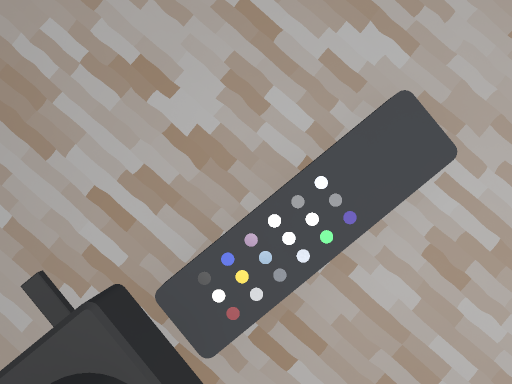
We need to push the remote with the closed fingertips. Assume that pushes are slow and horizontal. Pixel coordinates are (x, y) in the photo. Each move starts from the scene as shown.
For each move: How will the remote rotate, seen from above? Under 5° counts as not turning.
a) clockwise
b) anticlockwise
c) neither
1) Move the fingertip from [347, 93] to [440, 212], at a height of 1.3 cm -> a
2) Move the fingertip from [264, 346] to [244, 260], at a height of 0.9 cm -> a
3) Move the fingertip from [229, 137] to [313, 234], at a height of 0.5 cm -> c
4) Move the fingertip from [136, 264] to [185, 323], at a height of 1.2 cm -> b
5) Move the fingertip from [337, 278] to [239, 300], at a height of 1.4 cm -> a
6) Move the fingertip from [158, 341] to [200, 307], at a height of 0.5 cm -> c
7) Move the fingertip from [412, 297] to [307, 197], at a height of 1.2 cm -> b
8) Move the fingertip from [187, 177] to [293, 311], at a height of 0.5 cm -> b
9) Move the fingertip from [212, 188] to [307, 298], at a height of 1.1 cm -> b
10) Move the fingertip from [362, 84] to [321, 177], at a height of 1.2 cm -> a
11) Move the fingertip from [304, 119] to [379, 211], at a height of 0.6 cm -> a
